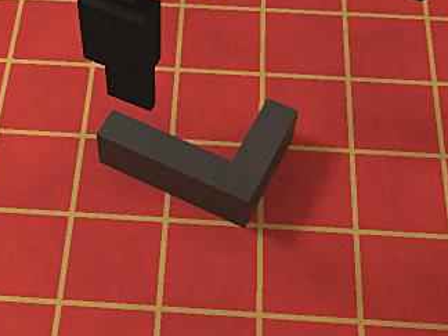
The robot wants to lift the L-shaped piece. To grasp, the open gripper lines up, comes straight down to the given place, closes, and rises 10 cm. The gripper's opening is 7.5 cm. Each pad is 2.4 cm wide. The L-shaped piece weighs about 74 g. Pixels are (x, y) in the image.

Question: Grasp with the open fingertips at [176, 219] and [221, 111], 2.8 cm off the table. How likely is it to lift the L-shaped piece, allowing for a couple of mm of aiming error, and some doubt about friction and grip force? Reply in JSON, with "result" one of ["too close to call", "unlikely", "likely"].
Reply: {"result": "too close to call"}
